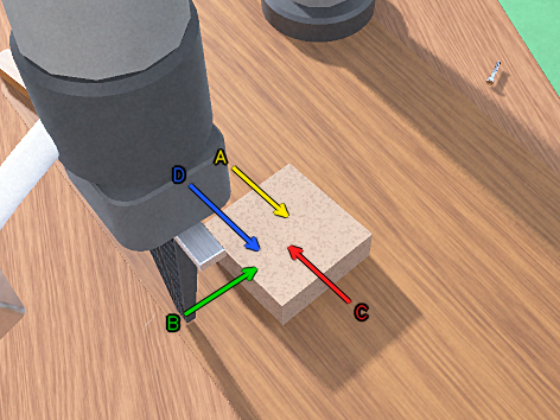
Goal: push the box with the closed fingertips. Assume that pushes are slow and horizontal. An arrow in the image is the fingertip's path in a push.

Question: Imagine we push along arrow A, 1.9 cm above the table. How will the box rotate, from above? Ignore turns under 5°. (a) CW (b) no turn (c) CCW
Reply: a
